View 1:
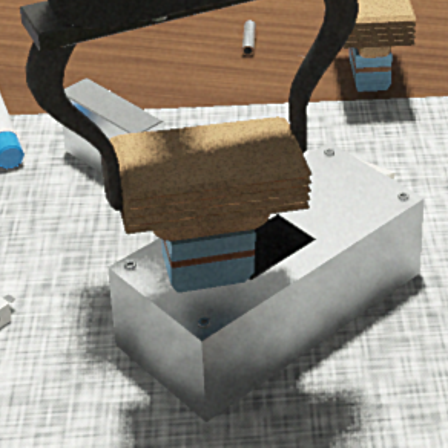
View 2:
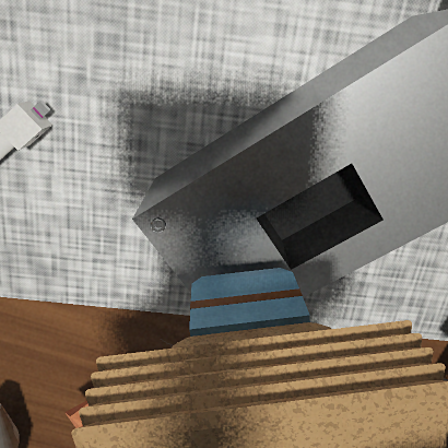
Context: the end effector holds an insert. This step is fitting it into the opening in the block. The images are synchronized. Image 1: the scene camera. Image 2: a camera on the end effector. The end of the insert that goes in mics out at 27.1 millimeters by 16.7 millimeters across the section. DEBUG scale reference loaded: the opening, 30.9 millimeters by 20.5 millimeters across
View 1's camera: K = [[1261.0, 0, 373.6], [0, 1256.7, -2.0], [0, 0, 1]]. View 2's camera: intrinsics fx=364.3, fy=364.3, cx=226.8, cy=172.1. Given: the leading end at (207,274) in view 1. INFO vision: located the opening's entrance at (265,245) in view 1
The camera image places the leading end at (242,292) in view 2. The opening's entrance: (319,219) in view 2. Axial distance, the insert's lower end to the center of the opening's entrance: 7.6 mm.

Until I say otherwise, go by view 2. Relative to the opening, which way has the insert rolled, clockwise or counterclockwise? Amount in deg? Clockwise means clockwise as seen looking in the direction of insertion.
27° clockwise
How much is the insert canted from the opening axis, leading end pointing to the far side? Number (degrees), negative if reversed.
-1
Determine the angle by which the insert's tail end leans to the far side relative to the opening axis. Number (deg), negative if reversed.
+1
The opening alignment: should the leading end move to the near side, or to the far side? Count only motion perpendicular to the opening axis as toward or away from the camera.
Near side
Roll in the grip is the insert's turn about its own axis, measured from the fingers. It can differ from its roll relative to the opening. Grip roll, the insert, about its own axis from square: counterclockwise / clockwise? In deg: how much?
11° clockwise
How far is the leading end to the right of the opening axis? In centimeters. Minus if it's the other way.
-2.69
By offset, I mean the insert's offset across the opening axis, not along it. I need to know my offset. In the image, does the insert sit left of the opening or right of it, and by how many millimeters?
Left of it, 26.9 mm
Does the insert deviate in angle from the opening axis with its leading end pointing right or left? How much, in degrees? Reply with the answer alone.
3° left
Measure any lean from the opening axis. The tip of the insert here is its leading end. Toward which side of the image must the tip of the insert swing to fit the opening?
Right
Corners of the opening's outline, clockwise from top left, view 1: (212,252), (278,213), (317,239), (251,280)
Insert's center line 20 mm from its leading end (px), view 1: (208,226)
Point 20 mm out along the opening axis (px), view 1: (263,200)
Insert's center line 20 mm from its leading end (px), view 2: (251,346)
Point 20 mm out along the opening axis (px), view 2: (340,255)
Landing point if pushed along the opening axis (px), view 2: (241,277)
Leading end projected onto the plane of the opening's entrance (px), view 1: (208,291)
